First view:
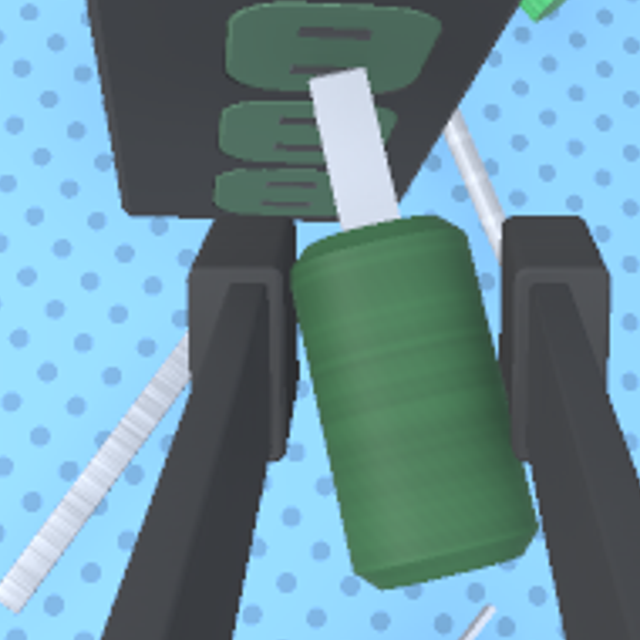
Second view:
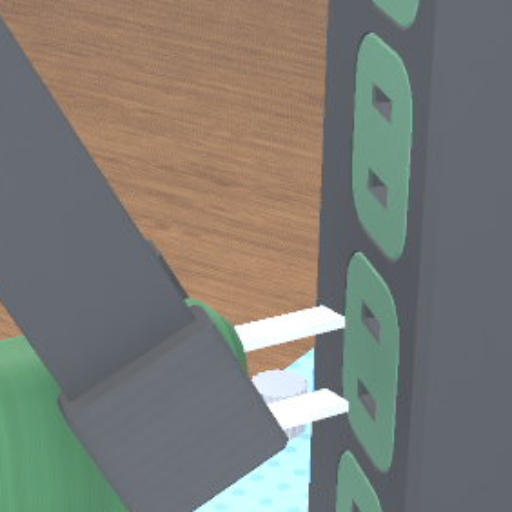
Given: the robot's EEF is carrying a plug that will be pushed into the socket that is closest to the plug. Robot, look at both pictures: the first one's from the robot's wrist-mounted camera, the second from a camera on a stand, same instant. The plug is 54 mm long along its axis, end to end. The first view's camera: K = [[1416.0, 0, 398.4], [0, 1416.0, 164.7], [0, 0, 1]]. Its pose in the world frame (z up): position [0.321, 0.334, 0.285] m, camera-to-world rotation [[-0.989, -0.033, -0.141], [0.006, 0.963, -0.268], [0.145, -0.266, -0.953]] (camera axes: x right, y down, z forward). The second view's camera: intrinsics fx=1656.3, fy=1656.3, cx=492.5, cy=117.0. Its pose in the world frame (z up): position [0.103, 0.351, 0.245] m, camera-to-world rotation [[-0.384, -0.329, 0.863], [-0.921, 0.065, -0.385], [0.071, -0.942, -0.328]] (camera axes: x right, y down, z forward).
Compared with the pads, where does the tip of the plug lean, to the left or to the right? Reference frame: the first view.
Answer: left
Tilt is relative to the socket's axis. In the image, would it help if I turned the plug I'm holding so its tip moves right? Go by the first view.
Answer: Yes
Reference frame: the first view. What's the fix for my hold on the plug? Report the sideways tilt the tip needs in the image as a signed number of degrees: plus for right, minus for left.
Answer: 12.8°
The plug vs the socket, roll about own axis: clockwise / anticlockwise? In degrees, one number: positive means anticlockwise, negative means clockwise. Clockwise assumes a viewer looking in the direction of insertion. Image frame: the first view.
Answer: 8.3
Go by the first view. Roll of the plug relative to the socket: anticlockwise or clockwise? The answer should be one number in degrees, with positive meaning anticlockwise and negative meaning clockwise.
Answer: 8.3
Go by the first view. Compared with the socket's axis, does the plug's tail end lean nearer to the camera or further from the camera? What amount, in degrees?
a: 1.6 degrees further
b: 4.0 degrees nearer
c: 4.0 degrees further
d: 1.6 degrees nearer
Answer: a
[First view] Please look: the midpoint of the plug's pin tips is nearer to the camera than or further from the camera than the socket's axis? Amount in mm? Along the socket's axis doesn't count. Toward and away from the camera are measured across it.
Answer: 2 mm nearer
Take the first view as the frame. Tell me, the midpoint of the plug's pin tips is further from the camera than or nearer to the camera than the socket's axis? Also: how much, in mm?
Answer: 2 mm nearer
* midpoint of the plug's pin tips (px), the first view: (338, 89)
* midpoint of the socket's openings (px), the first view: (329, 52)
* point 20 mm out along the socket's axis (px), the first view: (328, 220)
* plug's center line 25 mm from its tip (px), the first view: (387, 302)
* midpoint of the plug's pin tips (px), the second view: (337, 357)
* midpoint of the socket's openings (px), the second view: (368, 360)
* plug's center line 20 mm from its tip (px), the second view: (211, 390)
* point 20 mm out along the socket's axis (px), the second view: (233, 378)
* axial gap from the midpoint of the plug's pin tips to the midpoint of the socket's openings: 5 mm
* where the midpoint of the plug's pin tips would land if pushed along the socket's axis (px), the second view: (370, 353)
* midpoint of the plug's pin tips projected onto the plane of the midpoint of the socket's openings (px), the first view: (338, 48)
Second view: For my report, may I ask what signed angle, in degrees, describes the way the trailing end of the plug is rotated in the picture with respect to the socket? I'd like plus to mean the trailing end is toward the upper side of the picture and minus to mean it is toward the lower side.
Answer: -6.5°
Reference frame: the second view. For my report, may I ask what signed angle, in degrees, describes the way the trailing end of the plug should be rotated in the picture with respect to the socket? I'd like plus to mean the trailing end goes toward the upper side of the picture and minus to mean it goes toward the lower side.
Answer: +6.5°
